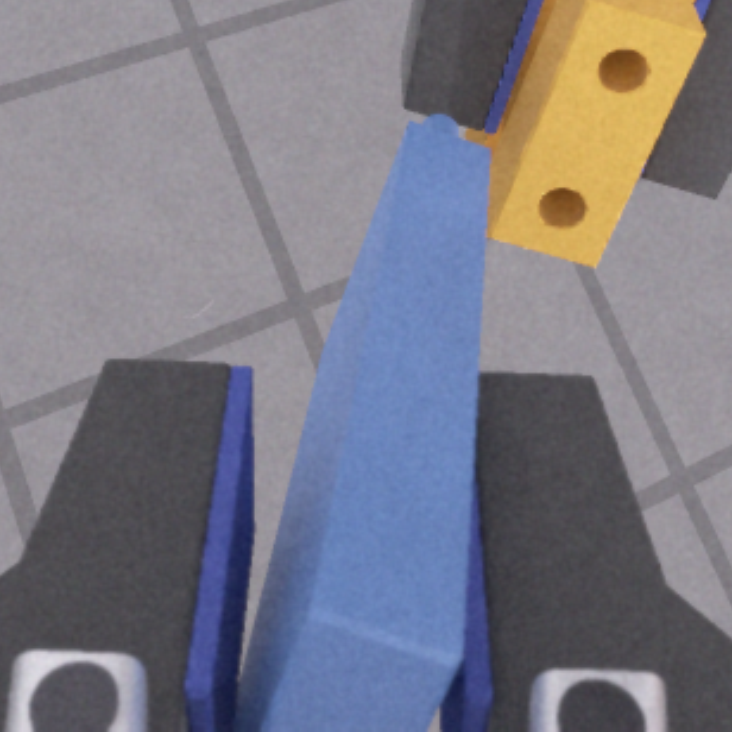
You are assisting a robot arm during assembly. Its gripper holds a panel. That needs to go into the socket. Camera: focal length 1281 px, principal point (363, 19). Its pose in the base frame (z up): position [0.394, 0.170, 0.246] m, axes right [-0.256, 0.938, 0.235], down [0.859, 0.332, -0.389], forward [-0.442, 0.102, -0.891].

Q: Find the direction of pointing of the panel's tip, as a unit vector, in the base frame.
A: [-0.74, 0.09, -0.67]

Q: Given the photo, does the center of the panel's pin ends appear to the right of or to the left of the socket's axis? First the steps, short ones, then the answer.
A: Tip at (412, 199), socket at (591, 142)
Gap along the axis ≈ 1.4 mm
Pushed straight in, it lands at (412, 192)
Its miss has a component of 182.1 px to the left
Scale that way ≈ 9.67 px/mm
Offset = 182.1 / 9.67 = 18.8 mm
Answer: Left

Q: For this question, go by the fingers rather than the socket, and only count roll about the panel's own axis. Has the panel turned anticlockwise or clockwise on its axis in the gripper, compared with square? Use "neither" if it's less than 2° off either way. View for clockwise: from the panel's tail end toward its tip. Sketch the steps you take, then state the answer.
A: Across its tip, its midline runs from (395, 193) to (429, 205)
Square in the fingers, that would run from (394, 197) to (430, 200)
So it's rolled about 16° clockwise
Answer: Clockwise

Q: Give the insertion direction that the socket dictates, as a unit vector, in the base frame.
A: [-0.78, 0.00, -0.62]

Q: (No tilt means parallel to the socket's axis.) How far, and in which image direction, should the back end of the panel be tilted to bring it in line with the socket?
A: 3° to the right

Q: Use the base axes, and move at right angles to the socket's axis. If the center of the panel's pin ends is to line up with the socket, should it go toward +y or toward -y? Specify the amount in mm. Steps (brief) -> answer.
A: Move to the right ≈ 18.8 mm, along [-0.28, 0.89, 0.35]
Move away from the viewer ≈ -4.7 mm, along [0.56, 0.45, -0.70]
y: 18.8 × 0.89 + -4.7 × 0.45 = 14.6 mm
Answer: +y, 14.6 mm

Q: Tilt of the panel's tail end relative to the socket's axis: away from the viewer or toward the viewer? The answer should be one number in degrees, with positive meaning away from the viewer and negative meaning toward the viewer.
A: -6

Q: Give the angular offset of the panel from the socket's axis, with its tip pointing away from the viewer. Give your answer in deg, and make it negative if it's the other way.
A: 6

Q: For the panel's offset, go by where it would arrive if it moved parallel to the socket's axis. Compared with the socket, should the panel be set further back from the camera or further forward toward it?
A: Further forward

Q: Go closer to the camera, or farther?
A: Closer.

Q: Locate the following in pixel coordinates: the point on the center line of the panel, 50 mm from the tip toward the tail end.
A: (352, 550)

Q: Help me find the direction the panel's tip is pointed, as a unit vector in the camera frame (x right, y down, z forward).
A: [0.12, -0.35, 0.93]

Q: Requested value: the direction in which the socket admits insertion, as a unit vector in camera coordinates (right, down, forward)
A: [0.06, -0.43, 0.90]

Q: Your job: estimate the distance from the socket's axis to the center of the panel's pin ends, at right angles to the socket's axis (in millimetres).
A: 19.4 mm
